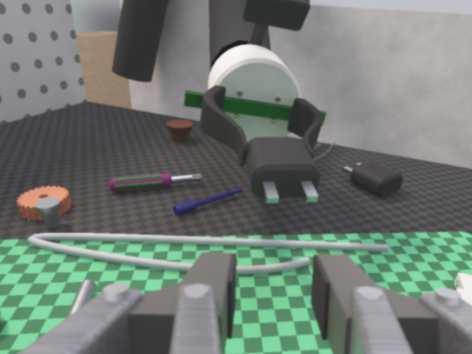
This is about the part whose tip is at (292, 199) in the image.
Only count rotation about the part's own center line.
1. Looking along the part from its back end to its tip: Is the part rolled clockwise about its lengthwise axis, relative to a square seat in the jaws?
yes
